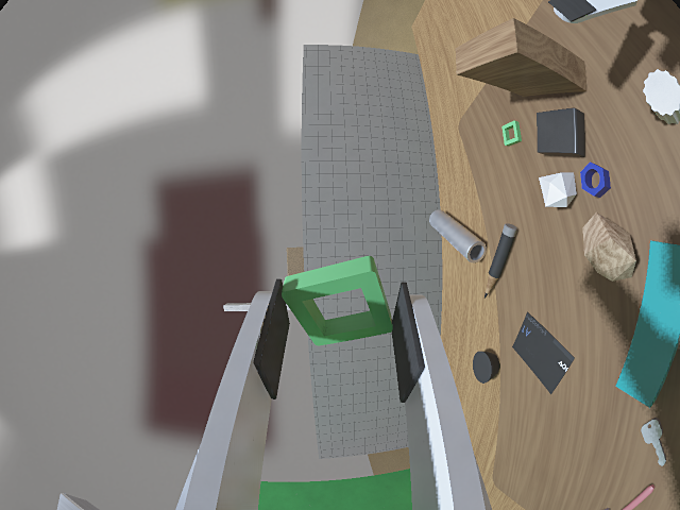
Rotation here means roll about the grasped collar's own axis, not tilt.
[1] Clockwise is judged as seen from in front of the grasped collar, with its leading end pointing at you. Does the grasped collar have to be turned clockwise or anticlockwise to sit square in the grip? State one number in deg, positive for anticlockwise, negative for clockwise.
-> 20
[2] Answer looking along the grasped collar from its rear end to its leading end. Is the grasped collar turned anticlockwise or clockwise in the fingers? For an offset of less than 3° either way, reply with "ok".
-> anticlockwise
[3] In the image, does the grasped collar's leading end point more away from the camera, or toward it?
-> away
